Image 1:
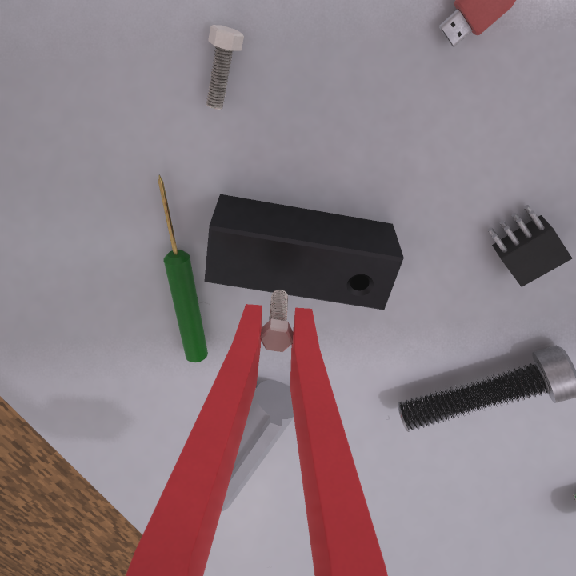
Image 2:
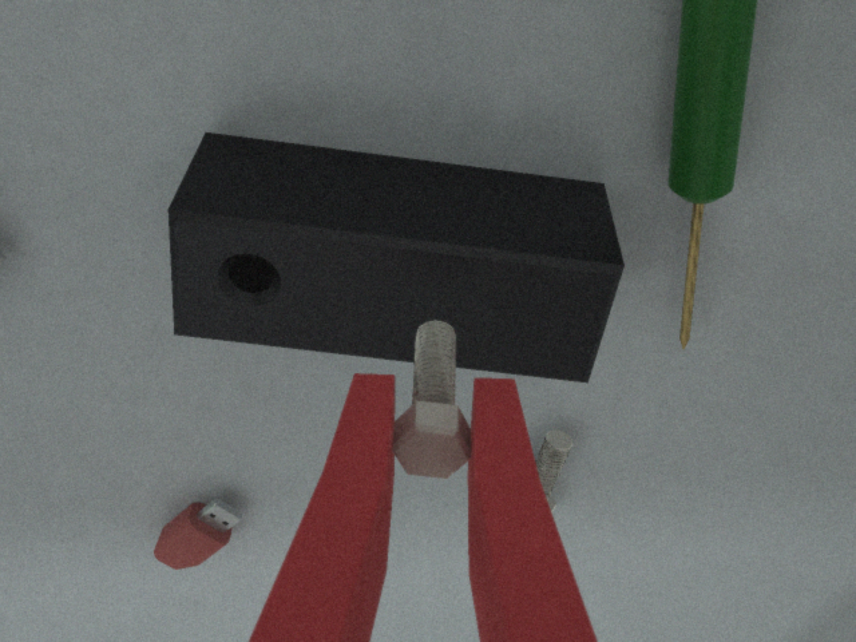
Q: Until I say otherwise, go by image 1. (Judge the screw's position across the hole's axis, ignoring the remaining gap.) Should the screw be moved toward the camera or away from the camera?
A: away from the camera
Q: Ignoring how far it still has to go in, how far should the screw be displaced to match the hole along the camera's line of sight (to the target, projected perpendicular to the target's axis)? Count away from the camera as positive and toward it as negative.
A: +5 mm
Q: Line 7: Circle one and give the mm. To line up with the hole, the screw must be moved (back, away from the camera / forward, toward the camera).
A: Back, away from the camera, 5 mm
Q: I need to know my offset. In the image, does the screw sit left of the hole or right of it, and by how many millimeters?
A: Left of it, 29 mm
